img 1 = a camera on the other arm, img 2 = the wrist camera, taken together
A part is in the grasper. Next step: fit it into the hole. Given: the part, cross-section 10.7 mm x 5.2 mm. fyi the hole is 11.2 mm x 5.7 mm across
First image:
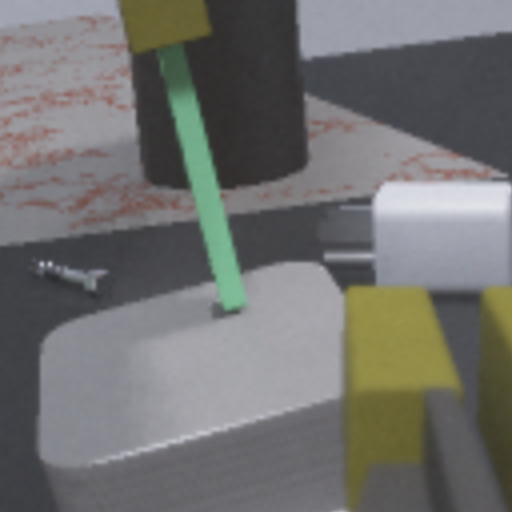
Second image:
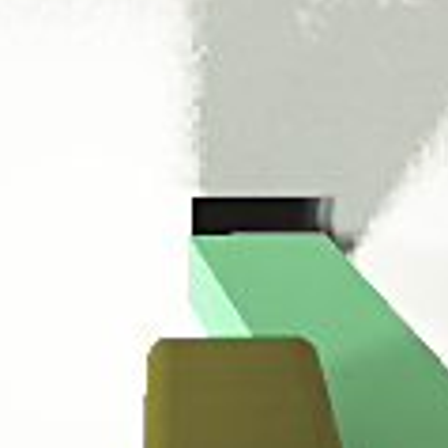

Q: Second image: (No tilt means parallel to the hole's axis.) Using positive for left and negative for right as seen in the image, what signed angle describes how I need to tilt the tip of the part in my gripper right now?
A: -6°
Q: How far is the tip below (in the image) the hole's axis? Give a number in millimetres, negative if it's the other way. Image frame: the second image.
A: 2
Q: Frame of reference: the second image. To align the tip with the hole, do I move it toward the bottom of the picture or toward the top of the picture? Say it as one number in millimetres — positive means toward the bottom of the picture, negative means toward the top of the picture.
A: -2
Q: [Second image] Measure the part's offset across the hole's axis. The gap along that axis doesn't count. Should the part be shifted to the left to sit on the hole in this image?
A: No
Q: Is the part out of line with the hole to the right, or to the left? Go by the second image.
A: left
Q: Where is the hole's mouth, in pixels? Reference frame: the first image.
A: (223, 308)
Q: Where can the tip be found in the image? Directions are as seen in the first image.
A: (233, 303)
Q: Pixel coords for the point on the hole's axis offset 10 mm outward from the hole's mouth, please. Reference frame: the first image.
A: (213, 267)
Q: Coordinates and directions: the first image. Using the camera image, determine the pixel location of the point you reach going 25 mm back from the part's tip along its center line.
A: (206, 195)
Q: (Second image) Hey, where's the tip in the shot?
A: (254, 265)
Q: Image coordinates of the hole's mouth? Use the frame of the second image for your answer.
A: (262, 234)
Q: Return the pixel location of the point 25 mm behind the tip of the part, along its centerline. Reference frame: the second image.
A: (307, 338)
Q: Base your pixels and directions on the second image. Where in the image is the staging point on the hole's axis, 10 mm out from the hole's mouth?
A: (267, 258)
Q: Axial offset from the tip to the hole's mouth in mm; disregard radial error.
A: 1 mm
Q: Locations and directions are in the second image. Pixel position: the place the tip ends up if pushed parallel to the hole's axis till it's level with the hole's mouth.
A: (254, 263)
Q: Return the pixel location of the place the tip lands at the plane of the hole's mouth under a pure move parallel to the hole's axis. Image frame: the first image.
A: (234, 306)
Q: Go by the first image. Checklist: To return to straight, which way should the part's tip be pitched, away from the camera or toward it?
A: The tip should be pitched 6° away from the camera.
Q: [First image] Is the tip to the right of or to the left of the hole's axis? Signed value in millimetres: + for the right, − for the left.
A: 2
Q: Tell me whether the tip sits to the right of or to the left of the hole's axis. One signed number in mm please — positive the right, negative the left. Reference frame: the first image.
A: 2
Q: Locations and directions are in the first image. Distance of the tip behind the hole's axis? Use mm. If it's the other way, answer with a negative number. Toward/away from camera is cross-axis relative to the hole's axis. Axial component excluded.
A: -1
